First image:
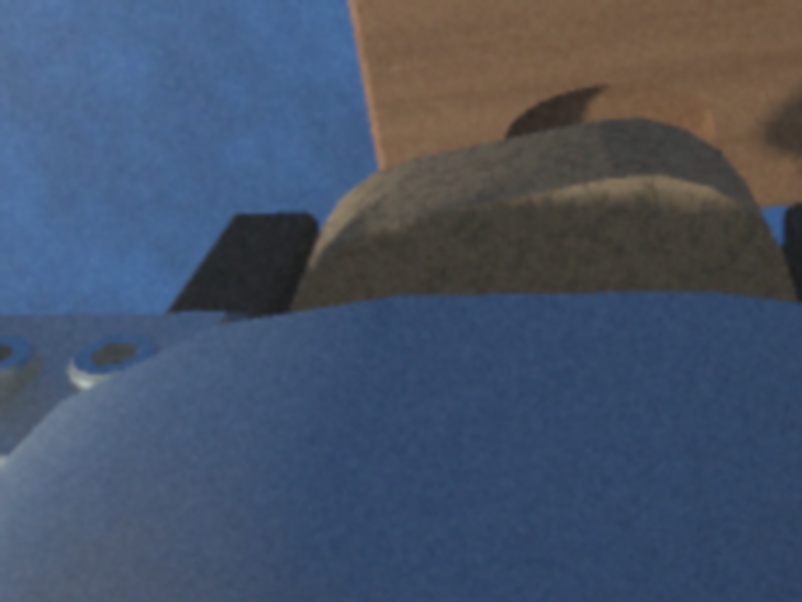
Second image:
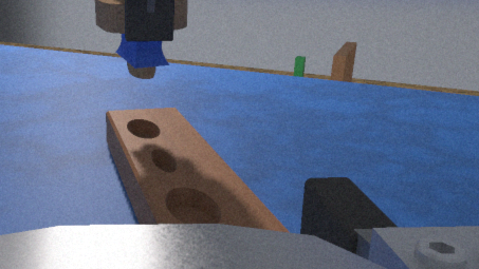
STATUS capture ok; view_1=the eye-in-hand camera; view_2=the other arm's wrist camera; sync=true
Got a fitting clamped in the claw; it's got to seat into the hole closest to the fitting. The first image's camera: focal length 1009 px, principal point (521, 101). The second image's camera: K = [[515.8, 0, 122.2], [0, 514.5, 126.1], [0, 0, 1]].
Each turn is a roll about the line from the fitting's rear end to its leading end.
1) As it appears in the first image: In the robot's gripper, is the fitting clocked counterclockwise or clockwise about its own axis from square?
counterclockwise

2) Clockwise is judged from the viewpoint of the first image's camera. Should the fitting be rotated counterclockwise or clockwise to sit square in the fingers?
clockwise
